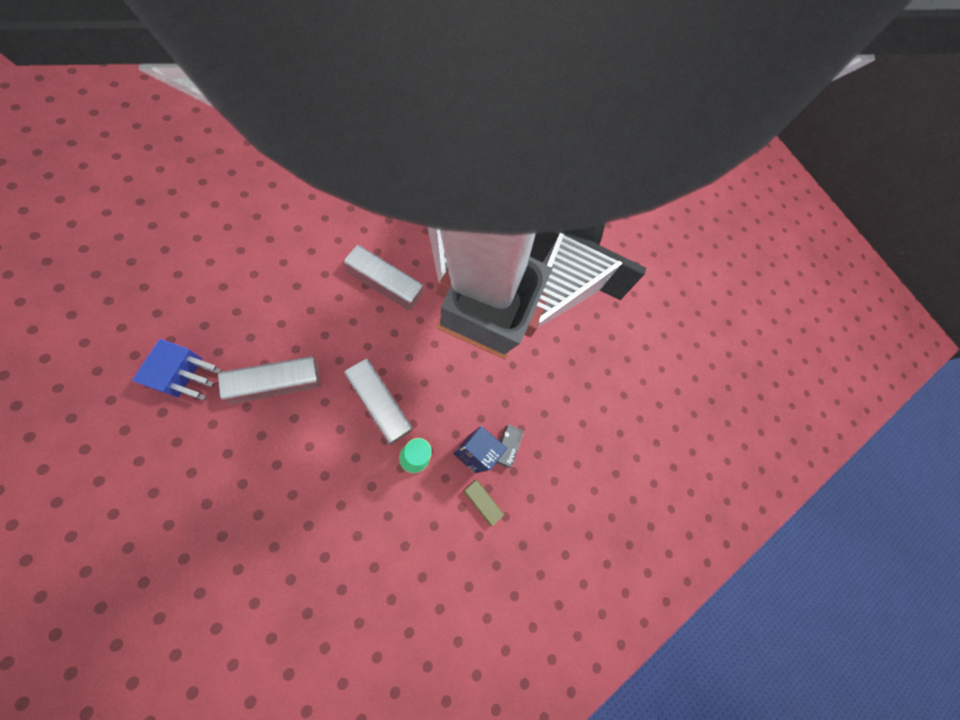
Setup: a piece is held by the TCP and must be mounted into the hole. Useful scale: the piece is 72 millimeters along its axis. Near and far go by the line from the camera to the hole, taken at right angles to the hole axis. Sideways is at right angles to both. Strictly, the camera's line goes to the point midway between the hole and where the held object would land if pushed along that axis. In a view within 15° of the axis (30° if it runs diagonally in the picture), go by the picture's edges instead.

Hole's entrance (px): (498, 287)
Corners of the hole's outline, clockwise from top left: (480, 241), (543, 271), (516, 333), (451, 303)
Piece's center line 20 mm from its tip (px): (490, 250)
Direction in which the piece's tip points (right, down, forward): [0.01, 0.16, 0.99]
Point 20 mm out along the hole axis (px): (507, 271)
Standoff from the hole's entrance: 4.3 mm
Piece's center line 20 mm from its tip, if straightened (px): (497, 253)
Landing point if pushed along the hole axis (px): (488, 276)

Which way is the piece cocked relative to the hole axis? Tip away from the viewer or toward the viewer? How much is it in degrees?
0 deg

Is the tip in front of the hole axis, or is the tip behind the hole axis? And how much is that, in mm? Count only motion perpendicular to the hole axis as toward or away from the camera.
2.2 mm behind

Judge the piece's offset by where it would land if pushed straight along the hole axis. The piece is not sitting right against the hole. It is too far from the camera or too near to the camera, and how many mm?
Too far from the camera, by 2.2 mm.

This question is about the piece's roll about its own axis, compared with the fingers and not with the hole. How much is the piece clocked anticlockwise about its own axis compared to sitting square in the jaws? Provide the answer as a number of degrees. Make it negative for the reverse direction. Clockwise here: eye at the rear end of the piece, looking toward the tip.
-23

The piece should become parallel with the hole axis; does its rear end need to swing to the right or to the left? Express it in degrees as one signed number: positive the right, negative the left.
8

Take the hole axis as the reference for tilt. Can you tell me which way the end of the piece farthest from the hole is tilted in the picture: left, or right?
Left

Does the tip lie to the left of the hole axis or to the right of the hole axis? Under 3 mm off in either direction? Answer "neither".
Left
